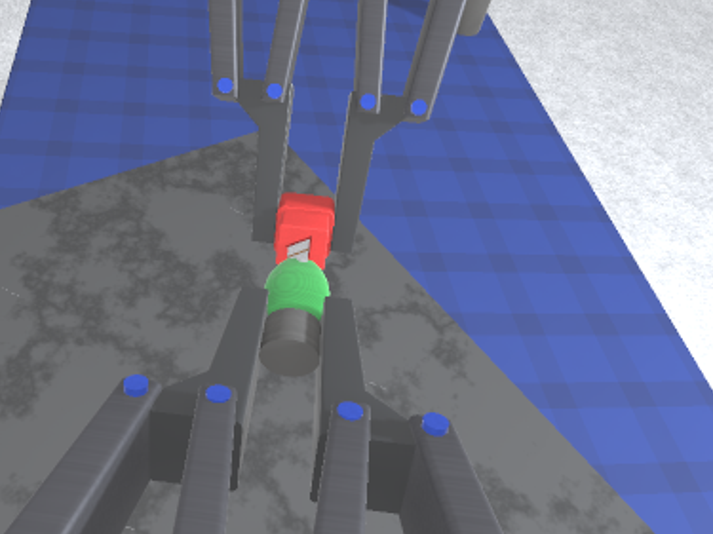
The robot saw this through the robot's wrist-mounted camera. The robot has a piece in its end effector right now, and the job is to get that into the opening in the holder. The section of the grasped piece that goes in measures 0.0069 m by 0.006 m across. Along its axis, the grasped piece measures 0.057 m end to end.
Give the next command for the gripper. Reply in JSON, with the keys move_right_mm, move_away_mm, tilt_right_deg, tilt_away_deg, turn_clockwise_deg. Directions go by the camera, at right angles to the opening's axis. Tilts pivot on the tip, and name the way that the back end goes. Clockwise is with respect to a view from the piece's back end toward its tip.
{"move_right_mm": 0.0, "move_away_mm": 0.0, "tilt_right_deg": 0, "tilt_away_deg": 0, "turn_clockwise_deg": 0}
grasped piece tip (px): (301, 248)
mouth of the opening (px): (301, 248)
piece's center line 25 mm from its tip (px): (297, 288)
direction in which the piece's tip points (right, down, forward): [0.11, -0.44, 0.89]
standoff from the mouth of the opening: 0.2 mm
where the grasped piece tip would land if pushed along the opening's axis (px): (301, 248)
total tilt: 0.0°
